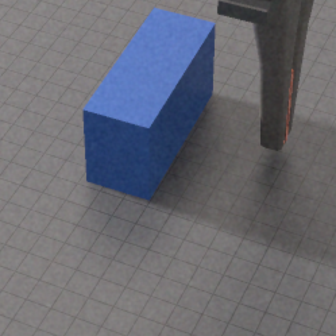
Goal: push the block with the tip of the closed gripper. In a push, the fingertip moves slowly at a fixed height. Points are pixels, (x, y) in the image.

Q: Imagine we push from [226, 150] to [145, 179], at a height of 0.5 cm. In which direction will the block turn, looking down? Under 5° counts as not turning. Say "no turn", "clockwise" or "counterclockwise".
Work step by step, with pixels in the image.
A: In the image, it goes mostly left.
The center of mass is at [151, 101]. Projected to the push's height, it's at [151, 126].
The push's line passes below the center of mass.
Pushing left, below the center of mass, turns it clockwise.
Answer: clockwise
